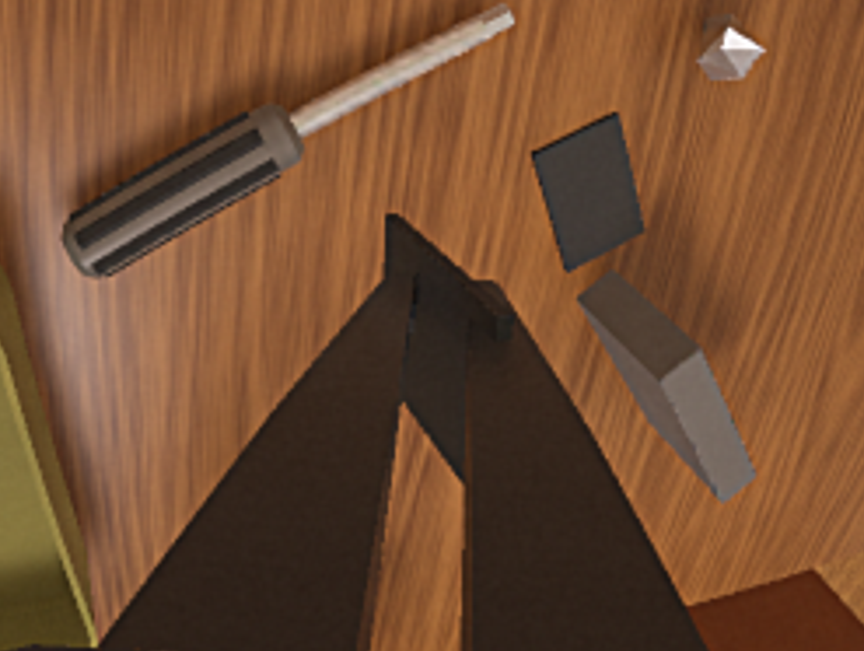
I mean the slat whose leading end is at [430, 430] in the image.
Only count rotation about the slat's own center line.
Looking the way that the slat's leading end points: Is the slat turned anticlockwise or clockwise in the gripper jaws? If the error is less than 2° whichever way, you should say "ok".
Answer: Anticlockwise
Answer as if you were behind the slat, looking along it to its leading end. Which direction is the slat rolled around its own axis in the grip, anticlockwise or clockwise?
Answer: Anticlockwise
